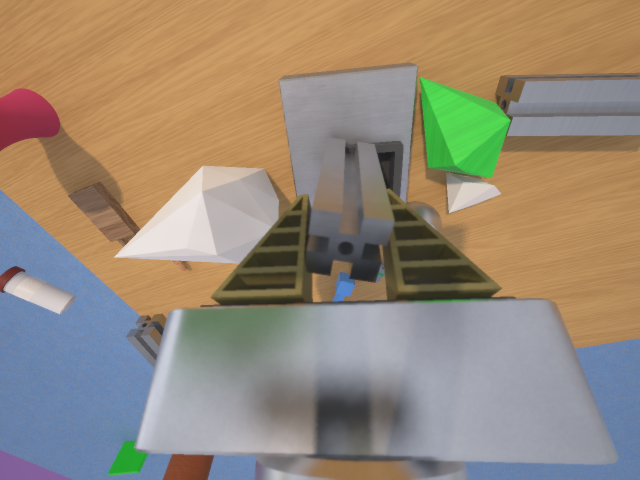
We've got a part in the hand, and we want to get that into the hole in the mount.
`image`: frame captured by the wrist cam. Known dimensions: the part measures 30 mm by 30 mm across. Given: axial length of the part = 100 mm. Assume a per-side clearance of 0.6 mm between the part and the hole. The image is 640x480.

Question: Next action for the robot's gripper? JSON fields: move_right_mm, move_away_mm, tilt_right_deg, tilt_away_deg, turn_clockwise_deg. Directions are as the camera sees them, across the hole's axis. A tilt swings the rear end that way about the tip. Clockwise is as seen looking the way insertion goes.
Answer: {"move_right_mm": 14.2, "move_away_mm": 12.7, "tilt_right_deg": 2, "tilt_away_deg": 2, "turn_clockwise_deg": -12}
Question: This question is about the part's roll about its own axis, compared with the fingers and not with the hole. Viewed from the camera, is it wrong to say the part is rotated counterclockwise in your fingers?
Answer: Yes
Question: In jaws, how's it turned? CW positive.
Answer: +12.4°
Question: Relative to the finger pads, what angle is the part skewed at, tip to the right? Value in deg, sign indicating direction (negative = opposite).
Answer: +2.0
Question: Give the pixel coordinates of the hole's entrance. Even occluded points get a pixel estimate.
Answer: [370, 175]
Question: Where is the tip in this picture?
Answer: [347, 163]
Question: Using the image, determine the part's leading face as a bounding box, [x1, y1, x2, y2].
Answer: [322, 137, 374, 187]
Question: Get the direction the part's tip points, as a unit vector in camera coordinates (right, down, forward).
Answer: [0.09, -0.55, 0.83]
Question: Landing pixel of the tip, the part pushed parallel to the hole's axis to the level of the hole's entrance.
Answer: [347, 162]
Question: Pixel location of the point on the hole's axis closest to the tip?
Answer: [371, 176]
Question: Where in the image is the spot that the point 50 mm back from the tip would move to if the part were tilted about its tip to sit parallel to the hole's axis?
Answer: [350, 197]
